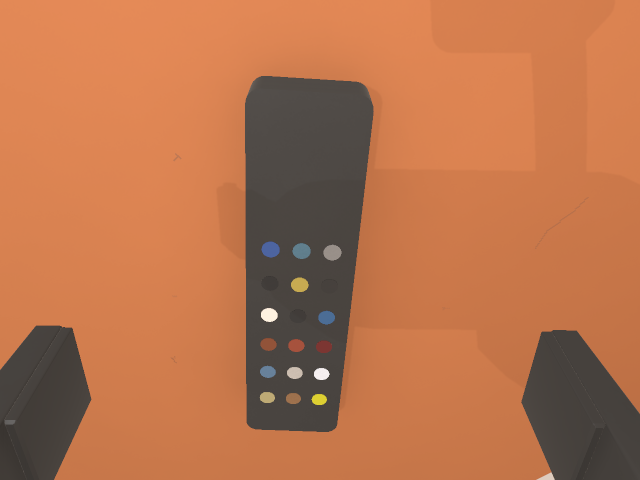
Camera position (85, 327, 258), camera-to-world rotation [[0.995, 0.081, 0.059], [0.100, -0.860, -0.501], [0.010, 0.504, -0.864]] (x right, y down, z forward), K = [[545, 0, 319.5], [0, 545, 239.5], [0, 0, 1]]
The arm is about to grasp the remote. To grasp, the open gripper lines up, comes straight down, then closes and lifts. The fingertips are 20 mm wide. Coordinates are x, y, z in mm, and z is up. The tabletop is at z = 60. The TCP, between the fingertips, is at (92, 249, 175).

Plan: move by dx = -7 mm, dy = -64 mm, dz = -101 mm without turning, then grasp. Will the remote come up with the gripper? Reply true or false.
true

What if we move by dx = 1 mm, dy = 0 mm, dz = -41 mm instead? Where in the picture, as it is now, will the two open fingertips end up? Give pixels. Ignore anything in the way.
(144, 257) and (483, 261)

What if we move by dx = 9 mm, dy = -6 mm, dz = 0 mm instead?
(131, 386) and (564, 389)

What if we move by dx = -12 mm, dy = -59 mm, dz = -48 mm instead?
(120, 392) and (393, 394)

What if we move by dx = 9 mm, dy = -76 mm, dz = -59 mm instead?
(190, 407) and (438, 409)

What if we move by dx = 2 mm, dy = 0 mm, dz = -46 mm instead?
(150, 247) and (479, 251)
